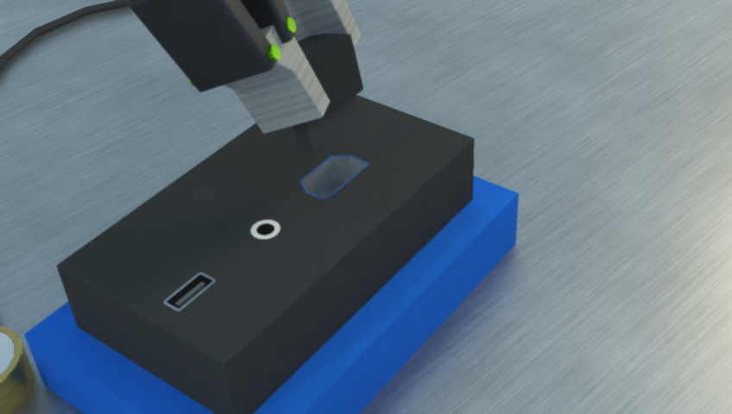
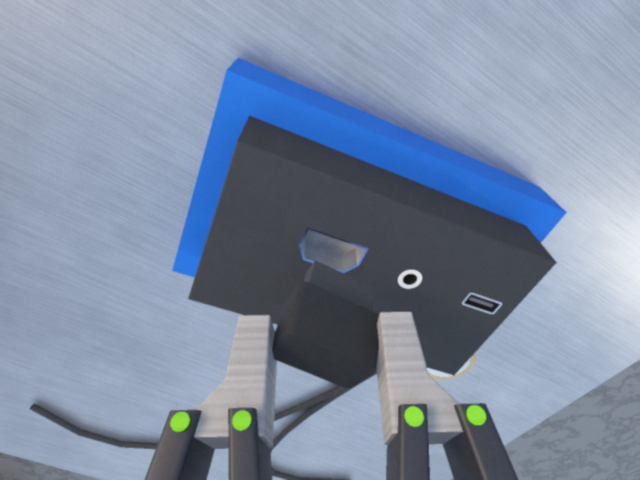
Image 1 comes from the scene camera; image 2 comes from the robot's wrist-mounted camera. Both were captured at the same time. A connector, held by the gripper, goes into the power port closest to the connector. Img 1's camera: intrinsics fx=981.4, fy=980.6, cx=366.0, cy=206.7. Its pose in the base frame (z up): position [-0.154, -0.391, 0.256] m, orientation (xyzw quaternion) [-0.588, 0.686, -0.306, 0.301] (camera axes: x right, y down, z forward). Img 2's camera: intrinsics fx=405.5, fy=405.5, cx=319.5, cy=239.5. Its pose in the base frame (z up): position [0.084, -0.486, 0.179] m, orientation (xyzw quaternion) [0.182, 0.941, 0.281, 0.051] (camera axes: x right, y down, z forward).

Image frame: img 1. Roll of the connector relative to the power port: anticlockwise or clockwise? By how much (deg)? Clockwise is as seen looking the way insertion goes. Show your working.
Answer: Across its leading end, its midline runs from (300, 149) to (348, 122)
Matched to the power port, that would run from (302, 150) to (346, 122)
So it's rolled about 4° clockwise
Final answer: 4° clockwise
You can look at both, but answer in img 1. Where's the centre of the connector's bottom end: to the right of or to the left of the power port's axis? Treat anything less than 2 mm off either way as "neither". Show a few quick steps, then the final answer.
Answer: Leading end at (325, 136), power port at (332, 175)
Gap along the axis ≈ 17.5 mm
Pushed straight in, it lands at (329, 178)
Its miss has a component of 3.2 px to the left
Scale that way ≈ 2.95 px/mm
Offset = 3.2 / 2.95 = 1.1 mm
Final answer: neither
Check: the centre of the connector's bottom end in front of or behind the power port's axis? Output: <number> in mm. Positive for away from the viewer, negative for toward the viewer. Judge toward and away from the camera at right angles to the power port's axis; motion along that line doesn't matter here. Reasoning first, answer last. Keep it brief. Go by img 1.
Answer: Img 1: leading end at (325, 136), power port at (332, 175)
Img 2: leading end at (337, 282), power port at (330, 252)
Let g be the gap along the axis, d the offset away from img 1's camera, and s the offset to the right in img 1
s ≈ -1.1 mm
In img 1 it looks 12.9 mm out along the axis: 0.8 g + 0.6 d = 12.9
In img 2 it looks 1.8 mm across the axis (right is positive): -0.96 d - 0.28 s = 1.8
Solving: g = 17.3 mm, d = -1.6 mm
Final answer: -1.6
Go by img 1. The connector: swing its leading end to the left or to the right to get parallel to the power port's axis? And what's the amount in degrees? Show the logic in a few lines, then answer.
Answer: Leading end at (325, 136)
30 mm back along its center line: (302, 48)
If it were straight, that would be at (317, 56)
The difference has a component of 13.9 px to the left
At about 3.21 px/mm, that's 13.9 / 3.21 = 4.3 mm
Its tail end leans asin(4.3 / 30) = 8° that way, so its leading end points to the right
Final answer: 8° left
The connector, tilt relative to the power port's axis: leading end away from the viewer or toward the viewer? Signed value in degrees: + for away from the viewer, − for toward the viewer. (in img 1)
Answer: -16
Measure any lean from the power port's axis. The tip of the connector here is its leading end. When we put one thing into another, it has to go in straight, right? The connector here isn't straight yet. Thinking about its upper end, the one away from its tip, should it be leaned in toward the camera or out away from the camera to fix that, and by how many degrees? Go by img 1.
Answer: In toward the camera, 16 degrees.
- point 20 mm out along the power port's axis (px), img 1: (327, 126)
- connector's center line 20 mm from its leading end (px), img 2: (327, 333)
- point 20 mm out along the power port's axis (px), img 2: (332, 286)
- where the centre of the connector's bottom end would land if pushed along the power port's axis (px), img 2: (335, 253)
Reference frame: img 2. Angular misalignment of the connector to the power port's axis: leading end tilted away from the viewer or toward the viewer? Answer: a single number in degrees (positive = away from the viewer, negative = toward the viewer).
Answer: -12
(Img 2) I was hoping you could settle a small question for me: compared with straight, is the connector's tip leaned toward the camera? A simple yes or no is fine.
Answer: Yes
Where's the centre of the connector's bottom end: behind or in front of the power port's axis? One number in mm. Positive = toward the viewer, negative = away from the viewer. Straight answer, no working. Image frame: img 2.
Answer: -0.6
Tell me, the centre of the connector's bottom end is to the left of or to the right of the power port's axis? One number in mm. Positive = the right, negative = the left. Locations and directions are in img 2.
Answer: 1.8
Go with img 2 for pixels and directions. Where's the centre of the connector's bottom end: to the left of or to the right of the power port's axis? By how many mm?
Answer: 1.8 mm right
